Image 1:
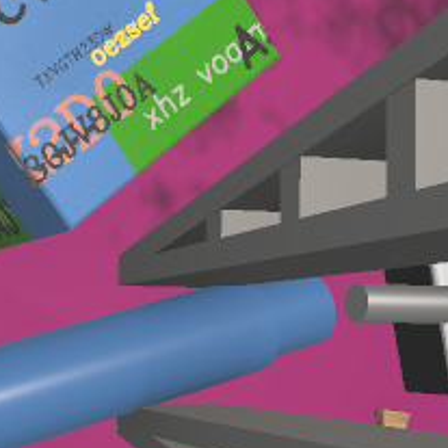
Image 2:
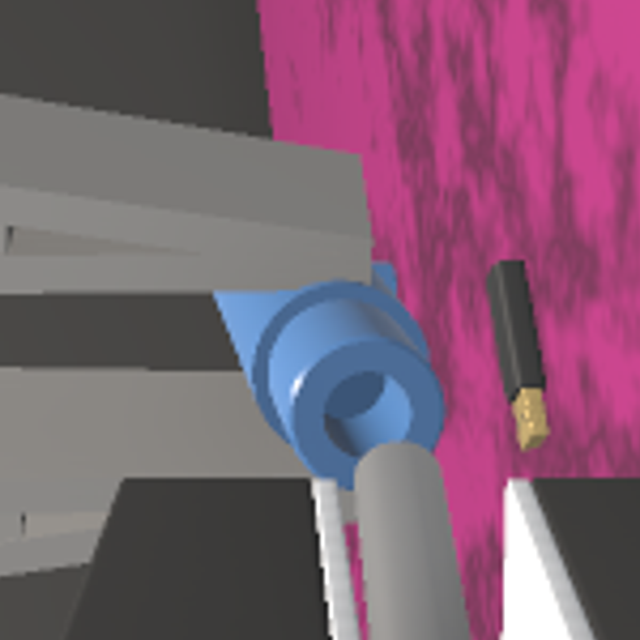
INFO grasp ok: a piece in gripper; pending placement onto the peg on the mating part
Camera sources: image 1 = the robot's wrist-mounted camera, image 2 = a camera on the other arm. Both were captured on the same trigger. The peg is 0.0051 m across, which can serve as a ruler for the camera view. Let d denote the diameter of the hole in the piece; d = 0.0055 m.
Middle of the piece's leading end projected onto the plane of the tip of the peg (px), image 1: (362, 307)
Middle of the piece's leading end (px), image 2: (367, 415)
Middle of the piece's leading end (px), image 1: (309, 305)
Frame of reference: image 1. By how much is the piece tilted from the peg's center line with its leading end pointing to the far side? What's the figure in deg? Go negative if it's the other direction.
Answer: 7
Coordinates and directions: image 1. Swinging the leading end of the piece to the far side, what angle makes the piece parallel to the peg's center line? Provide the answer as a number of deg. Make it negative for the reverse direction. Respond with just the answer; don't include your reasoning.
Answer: -7
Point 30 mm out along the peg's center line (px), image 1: (141, 298)
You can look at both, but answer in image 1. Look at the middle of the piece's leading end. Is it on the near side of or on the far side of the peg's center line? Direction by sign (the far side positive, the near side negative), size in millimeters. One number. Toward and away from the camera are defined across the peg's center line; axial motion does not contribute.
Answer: -1
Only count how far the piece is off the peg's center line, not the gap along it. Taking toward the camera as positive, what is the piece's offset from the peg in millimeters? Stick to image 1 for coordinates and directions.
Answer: 1 mm
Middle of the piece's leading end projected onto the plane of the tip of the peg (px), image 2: (375, 487)
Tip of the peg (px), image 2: (398, 478)
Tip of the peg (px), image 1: (355, 302)
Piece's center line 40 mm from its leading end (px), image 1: (30, 390)
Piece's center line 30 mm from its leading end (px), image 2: (299, 300)
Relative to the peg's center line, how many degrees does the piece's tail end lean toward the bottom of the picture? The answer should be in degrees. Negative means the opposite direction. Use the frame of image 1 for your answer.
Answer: 15
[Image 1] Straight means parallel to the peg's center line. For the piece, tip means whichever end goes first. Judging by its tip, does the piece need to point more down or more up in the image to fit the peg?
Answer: down
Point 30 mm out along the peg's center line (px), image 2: (365, 239)
